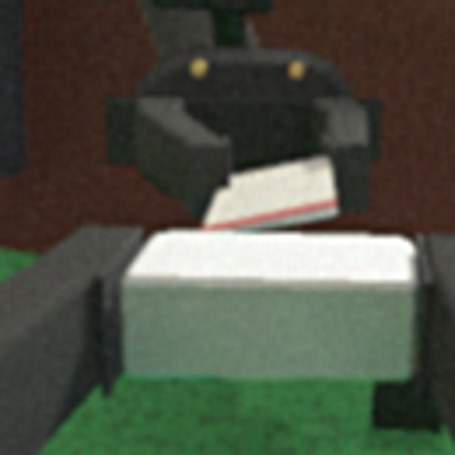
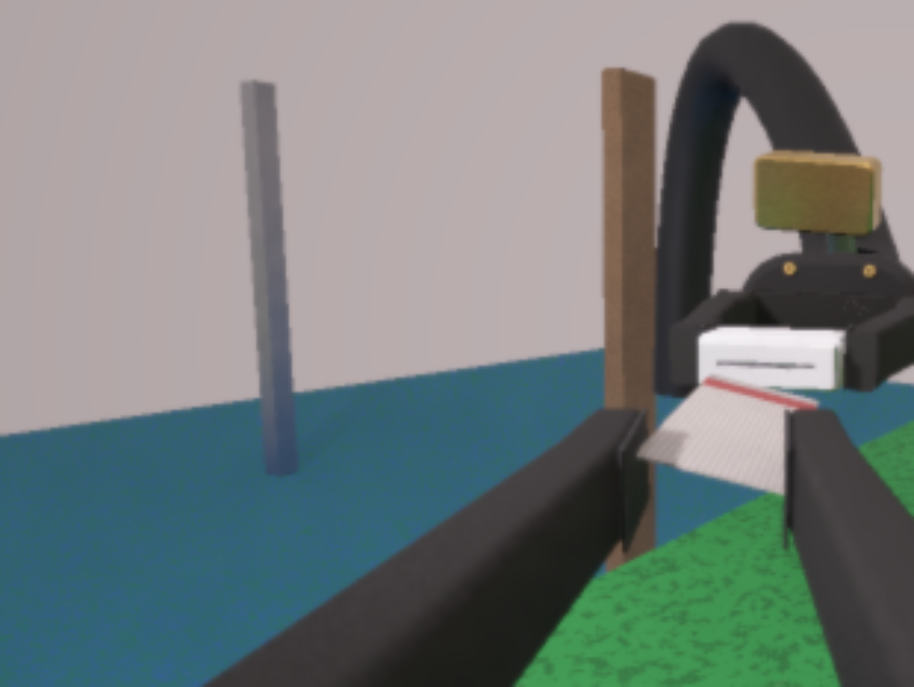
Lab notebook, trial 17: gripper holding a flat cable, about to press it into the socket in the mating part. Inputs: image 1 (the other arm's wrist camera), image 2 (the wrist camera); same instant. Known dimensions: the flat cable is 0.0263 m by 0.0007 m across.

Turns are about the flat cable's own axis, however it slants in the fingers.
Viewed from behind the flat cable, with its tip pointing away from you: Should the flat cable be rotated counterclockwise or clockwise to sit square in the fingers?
counterclockwise
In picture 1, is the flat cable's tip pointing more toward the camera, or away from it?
toward
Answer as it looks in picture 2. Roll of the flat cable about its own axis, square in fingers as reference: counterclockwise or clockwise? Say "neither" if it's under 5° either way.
clockwise
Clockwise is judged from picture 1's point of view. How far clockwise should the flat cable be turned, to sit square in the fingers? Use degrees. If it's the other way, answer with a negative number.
13
